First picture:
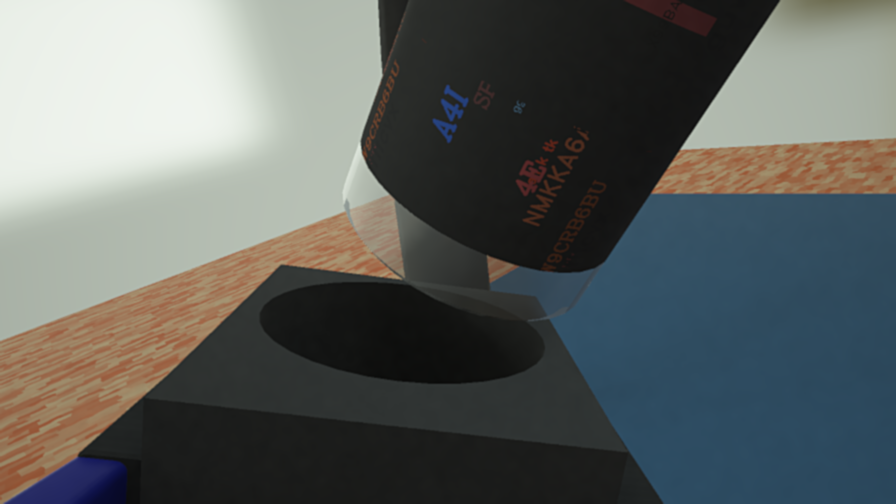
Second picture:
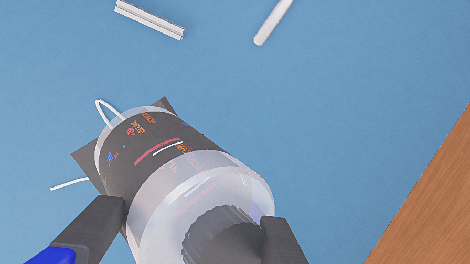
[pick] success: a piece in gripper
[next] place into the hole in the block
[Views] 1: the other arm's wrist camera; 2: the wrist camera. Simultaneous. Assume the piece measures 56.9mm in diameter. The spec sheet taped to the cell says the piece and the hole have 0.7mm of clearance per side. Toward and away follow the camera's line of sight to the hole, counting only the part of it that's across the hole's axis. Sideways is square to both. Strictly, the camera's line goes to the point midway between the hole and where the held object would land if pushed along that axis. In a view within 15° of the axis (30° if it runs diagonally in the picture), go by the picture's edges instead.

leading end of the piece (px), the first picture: (464,236)
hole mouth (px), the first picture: (405,322)
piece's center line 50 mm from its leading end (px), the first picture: (573,18)
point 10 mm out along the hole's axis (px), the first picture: (411,276)
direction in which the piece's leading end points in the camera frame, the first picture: [-0.38, 0.77, 0.52]
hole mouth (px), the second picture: (144,168)
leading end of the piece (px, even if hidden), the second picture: (144,150)
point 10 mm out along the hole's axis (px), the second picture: (142,172)
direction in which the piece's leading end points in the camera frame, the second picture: [-0.51, -0.30, 0.80]
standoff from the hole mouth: 17.4 mm
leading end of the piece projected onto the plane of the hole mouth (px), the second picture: (148,145)
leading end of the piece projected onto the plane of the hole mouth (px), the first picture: (453,310)

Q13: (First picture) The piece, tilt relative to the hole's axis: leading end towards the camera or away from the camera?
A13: away

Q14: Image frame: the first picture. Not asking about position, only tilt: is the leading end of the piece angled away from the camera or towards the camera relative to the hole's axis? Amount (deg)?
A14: away, 21°

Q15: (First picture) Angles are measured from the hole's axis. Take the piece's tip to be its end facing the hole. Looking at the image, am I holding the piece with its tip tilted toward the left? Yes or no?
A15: Yes

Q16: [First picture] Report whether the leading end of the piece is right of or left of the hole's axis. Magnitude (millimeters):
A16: right, 10.0 mm

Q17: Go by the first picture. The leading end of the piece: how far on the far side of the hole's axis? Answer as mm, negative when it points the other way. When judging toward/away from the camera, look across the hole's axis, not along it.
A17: 12.6

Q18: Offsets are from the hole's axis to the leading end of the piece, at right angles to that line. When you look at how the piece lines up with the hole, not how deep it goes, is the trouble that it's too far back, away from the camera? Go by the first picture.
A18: Yes
